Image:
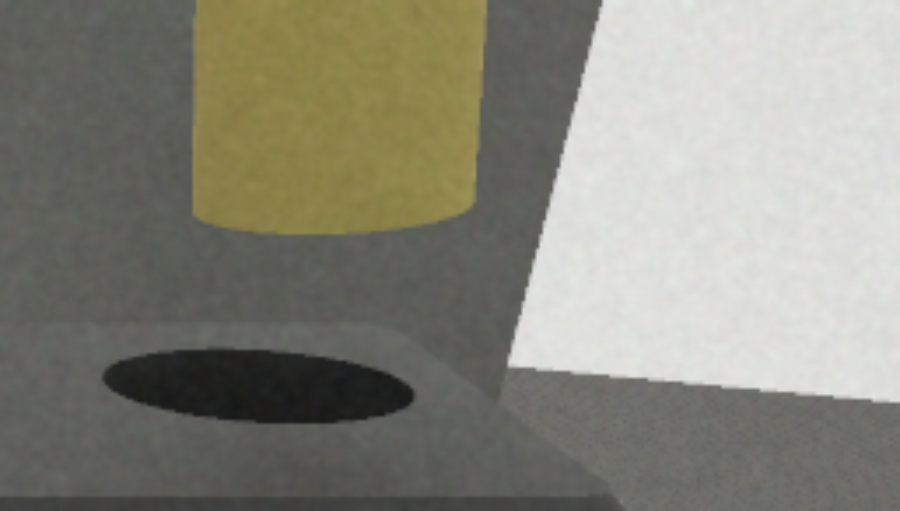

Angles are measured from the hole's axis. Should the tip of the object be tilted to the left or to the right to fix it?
The tip should be tilted to the left.
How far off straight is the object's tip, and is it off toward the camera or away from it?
2°, away from the camera
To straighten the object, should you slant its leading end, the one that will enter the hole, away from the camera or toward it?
toward
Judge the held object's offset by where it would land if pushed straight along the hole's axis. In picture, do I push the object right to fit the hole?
No
